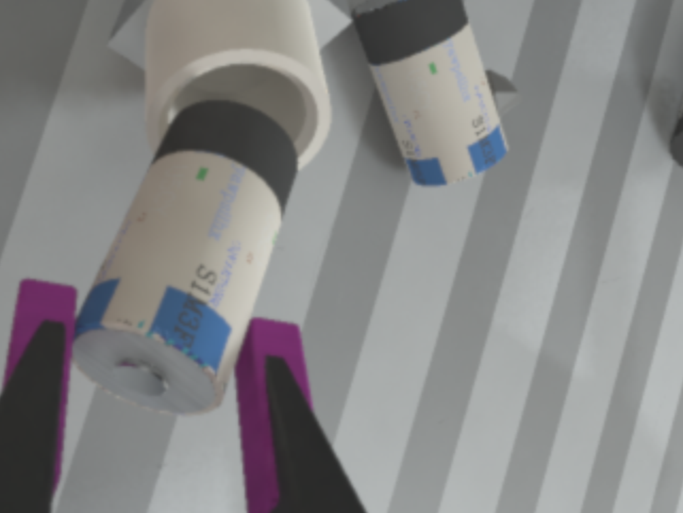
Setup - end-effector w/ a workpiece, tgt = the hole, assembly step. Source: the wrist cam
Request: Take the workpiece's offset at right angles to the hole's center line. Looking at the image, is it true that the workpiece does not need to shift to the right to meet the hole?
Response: No
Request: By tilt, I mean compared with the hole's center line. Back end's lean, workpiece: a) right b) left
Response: b
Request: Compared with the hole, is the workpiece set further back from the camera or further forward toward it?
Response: Further back
